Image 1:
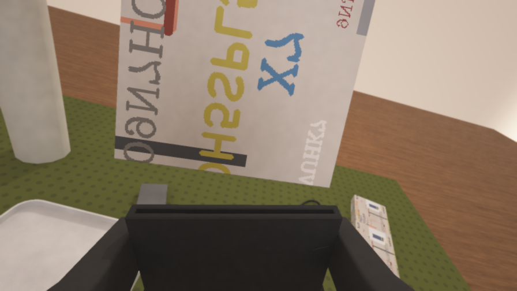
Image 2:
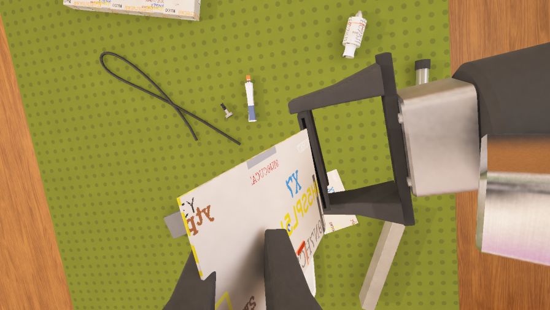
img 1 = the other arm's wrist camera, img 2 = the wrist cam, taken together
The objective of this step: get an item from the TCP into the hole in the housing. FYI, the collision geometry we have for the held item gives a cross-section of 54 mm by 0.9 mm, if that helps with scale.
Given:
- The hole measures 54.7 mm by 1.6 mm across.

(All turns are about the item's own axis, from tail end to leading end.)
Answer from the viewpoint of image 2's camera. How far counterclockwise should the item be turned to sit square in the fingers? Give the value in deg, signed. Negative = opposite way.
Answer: -17

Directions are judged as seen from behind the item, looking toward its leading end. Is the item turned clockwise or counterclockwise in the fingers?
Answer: counterclockwise

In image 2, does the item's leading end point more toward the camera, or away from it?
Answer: away

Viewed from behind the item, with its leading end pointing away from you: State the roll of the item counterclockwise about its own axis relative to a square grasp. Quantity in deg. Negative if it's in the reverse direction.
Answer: 17

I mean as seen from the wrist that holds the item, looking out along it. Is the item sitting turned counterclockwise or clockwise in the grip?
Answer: counterclockwise
